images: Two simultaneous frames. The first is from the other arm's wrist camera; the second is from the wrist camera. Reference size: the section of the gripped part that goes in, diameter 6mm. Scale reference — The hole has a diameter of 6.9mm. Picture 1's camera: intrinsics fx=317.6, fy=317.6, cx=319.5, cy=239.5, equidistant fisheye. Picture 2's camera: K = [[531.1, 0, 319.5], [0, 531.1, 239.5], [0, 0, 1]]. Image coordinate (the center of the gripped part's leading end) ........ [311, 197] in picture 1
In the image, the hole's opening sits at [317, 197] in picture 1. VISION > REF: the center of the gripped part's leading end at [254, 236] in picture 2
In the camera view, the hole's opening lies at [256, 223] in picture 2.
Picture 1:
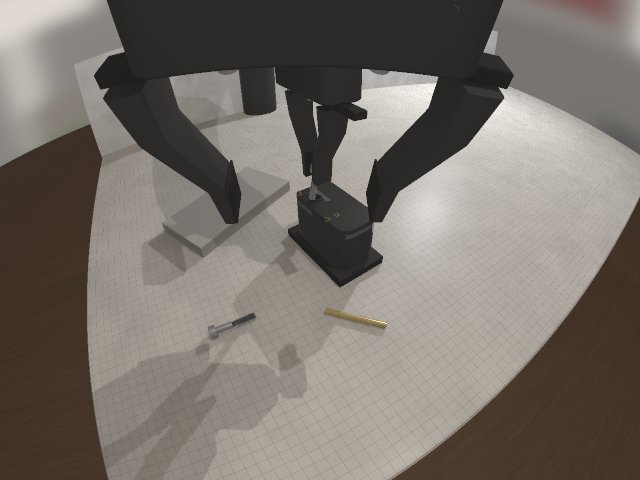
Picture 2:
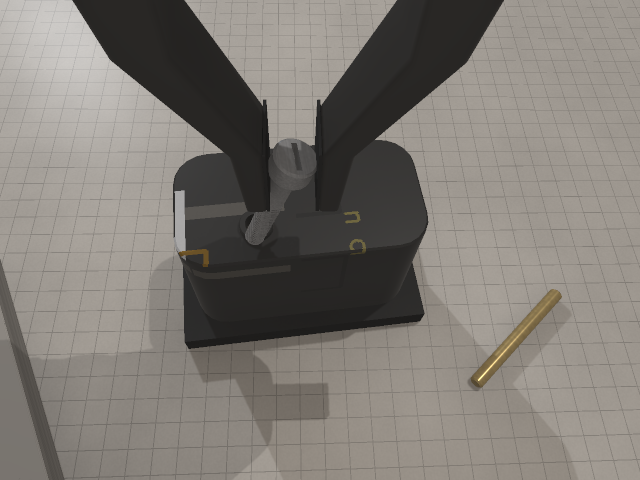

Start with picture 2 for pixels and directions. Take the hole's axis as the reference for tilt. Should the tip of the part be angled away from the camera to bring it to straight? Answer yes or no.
no

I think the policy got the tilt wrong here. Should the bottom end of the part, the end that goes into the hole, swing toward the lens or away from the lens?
toward

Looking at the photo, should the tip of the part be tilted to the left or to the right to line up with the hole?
To the right.

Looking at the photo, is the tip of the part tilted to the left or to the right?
To the left.

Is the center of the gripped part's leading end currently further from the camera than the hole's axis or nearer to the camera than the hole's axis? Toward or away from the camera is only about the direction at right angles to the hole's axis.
Nearer

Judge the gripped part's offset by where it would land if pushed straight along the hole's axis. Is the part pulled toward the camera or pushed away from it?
pulled

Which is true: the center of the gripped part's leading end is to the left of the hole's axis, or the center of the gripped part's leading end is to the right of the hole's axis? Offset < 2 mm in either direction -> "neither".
neither

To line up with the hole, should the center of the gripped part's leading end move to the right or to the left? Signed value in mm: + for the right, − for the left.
1

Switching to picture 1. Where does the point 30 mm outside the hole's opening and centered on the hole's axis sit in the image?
[316, 169]

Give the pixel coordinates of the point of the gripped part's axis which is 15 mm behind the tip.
[313, 187]

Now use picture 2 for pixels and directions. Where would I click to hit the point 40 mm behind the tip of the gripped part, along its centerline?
[293, 161]

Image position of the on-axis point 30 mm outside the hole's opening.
[248, 165]

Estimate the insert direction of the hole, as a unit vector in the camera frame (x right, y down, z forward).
[-0.04, 0.47, 0.88]

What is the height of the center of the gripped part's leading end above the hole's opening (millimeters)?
1 mm

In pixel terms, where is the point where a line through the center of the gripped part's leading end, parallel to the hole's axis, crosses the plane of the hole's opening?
[254, 238]

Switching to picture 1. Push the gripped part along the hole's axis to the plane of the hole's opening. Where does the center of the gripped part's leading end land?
[311, 198]
